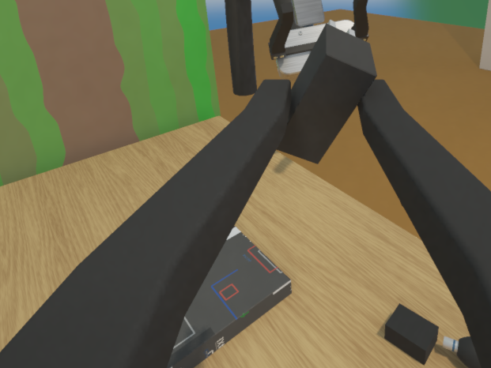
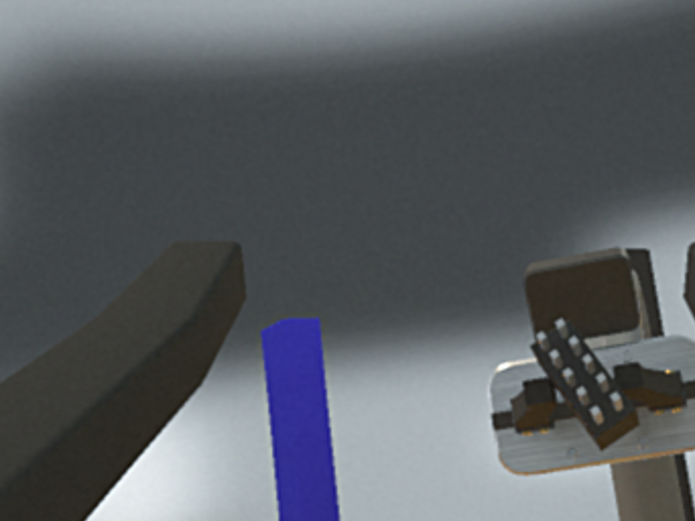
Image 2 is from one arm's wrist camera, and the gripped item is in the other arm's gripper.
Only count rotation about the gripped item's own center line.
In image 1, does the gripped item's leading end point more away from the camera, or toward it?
Away
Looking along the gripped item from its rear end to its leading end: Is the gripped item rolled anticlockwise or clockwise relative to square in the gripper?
Clockwise
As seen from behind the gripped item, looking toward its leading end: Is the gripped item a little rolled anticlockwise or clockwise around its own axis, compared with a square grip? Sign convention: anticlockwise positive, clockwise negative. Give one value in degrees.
-26
